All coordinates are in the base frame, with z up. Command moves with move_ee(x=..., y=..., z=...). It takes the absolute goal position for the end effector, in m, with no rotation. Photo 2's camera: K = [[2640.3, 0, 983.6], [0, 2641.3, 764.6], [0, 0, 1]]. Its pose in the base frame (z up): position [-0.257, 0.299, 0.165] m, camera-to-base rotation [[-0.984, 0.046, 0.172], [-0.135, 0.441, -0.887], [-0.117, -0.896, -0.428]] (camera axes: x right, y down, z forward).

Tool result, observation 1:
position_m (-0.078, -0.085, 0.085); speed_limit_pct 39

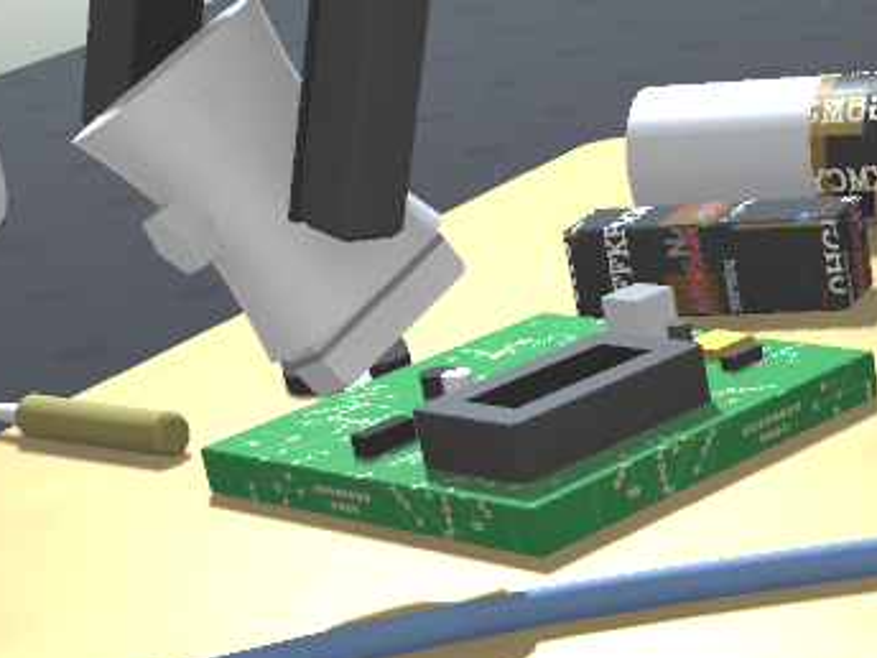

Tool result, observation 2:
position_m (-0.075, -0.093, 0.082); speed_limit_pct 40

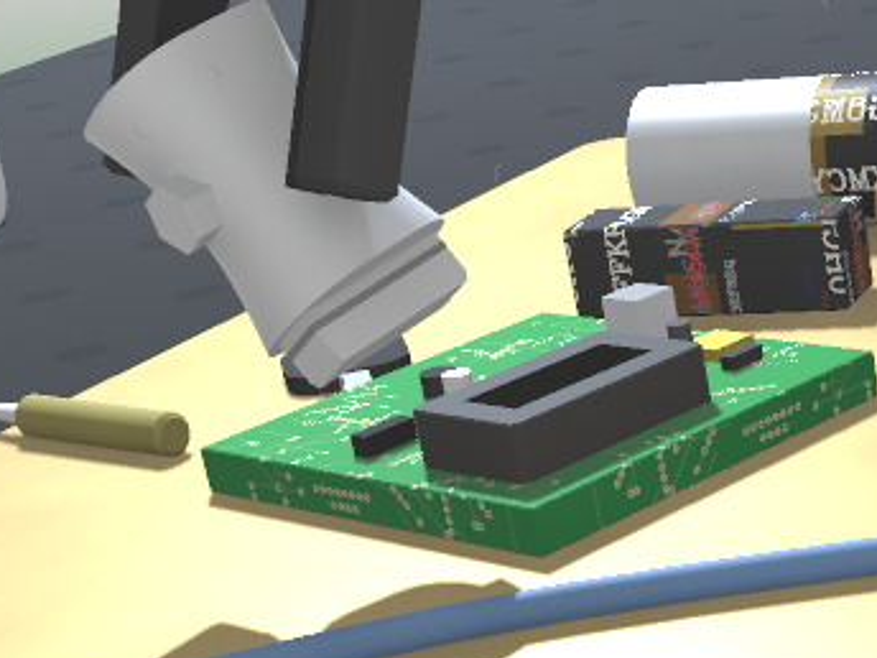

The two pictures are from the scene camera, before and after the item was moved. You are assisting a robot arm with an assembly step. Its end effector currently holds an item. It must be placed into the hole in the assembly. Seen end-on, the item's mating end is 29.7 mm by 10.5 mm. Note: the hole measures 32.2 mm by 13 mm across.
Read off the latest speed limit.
40%
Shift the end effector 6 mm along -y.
move_ee(x=-0.075, y=-0.099, z=0.082)
